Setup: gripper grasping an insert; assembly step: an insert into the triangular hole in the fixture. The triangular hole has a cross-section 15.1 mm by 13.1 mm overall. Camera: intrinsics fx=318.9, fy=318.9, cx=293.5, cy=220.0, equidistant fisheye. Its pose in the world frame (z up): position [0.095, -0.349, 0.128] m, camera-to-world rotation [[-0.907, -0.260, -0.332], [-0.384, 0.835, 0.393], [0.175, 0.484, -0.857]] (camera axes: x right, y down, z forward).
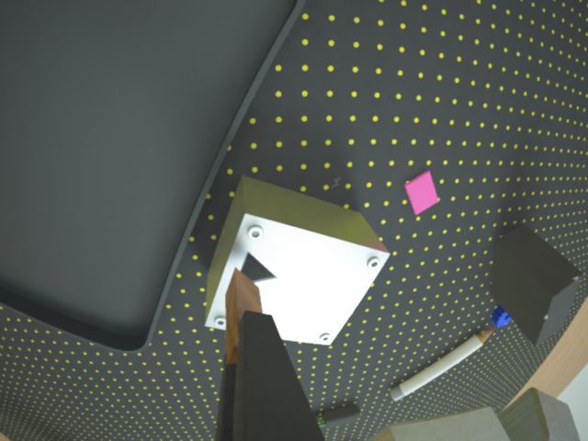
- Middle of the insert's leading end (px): x=239, y=283
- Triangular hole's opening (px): x=253, y=272
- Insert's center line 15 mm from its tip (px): x=241, y=312
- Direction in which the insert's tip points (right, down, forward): [-0.18, -0.44, 0.88]
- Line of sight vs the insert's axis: 37.3 deg
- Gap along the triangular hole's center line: 8 mm
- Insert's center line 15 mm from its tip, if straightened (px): x=242, y=314
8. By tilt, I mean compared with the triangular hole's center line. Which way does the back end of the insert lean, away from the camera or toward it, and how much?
Toward the camera, 2.9 degrees.
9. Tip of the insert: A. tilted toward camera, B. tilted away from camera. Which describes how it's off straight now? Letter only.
B
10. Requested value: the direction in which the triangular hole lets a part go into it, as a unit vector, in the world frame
[0.00, 0.00, -1.00]
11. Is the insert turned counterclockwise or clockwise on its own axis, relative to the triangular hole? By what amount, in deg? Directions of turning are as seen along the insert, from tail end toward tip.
0.0 deg
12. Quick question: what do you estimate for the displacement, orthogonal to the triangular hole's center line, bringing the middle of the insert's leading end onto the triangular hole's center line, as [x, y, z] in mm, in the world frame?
[-5.6, 0.3, 0.0]
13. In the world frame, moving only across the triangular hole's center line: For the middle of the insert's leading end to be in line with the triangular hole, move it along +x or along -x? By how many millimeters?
-x, 6 mm
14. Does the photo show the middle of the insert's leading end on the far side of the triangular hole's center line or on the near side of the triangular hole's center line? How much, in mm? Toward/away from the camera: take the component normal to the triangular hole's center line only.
Near side, 2 mm
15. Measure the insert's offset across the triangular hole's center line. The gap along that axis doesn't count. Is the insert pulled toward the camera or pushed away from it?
pulled
